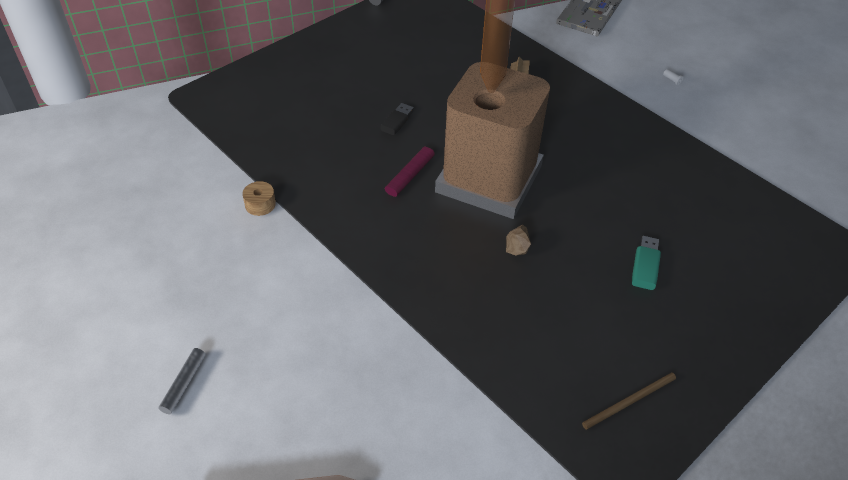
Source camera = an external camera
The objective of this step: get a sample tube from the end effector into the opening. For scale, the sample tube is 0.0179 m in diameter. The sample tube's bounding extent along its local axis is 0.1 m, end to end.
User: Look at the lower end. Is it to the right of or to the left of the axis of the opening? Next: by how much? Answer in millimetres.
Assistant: 0.7 mm right

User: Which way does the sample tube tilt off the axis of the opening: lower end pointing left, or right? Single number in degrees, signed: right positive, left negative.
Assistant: +0.2

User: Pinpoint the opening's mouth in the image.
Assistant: (489, 99)

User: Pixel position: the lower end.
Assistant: (491, 90)

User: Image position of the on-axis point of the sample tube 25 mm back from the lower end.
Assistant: (494, 61)

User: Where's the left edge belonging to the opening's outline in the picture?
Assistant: (475, 98)

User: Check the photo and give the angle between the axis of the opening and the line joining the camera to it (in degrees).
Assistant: 51.3

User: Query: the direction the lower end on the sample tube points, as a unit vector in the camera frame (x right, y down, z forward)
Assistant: [-0.02, 0.65, 0.76]

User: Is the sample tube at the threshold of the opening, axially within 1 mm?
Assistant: No

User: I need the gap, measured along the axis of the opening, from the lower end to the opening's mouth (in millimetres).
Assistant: 7.0

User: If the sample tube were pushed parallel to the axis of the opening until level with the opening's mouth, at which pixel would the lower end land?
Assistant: (490, 98)

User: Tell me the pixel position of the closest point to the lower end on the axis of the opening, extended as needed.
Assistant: (490, 91)
